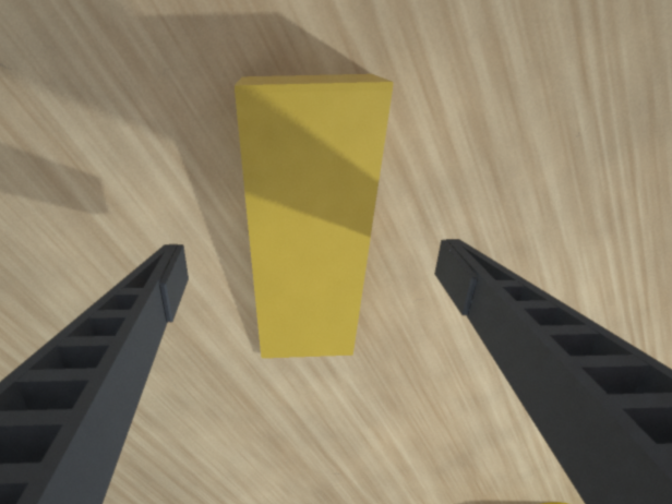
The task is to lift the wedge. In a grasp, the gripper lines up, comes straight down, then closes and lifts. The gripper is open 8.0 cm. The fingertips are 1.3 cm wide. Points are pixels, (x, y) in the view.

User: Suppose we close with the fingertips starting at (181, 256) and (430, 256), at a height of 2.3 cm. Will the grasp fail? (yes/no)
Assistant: yes
